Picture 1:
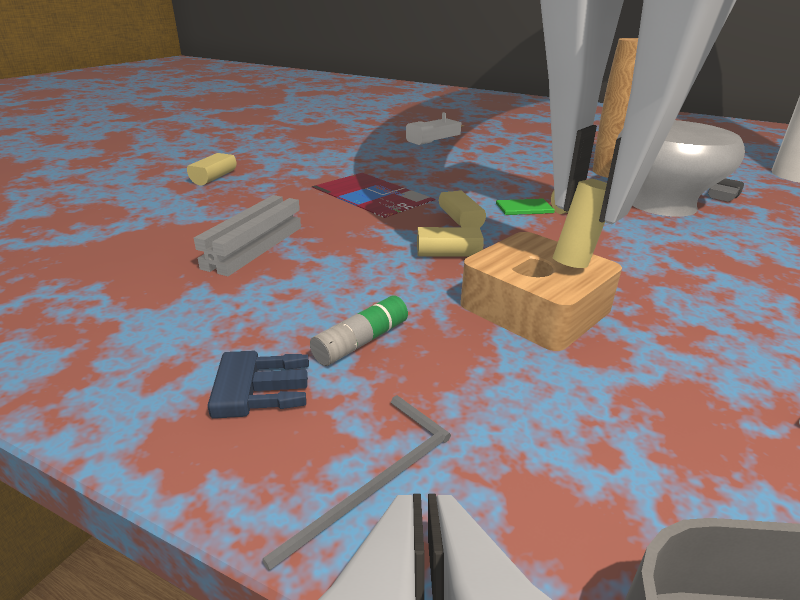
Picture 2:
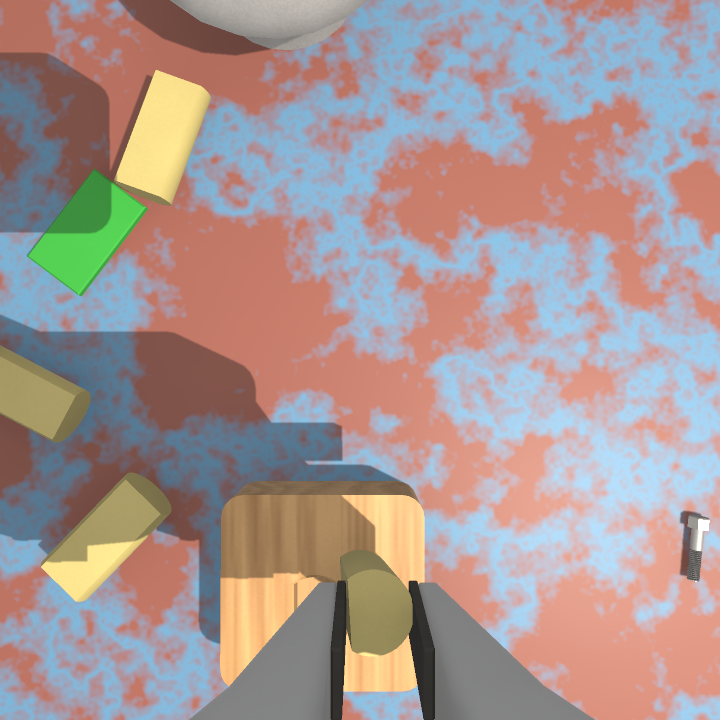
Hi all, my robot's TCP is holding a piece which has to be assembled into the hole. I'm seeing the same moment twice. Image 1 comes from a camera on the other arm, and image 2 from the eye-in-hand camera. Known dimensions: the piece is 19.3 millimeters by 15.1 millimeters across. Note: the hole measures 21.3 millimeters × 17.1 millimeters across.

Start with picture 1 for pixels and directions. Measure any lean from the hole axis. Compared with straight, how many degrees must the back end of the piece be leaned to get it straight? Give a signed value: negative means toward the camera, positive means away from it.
-6°

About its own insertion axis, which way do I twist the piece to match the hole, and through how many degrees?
Clockwise, through 3 degrees.

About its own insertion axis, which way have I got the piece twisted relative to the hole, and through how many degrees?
Counterclockwise, through 3 degrees.

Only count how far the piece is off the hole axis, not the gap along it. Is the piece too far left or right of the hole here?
right

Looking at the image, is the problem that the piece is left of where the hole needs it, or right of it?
It's right of it.

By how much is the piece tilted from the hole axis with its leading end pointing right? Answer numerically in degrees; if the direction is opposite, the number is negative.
-8

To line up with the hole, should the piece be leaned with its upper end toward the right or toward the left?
Its upper end should be leaned toward the left.
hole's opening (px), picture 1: x=532, y=266
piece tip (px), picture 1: x=569, y=259
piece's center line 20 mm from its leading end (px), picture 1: x=582, y=221
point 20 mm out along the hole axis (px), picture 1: x=538, y=229
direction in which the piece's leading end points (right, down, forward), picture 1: [-0.19, 0.87, 0.46]
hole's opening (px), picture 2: x=314, y=613
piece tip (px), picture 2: x=360, y=583
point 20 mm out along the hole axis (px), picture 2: x=309, y=641
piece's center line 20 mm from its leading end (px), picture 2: x=366, y=596
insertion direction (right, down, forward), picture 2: [0.00, 0.03, 1.00]
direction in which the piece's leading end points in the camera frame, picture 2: [-0.08, 0.18, 0.98]
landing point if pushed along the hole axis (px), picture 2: x=360, y=578
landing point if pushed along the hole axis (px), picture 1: x=567, y=268
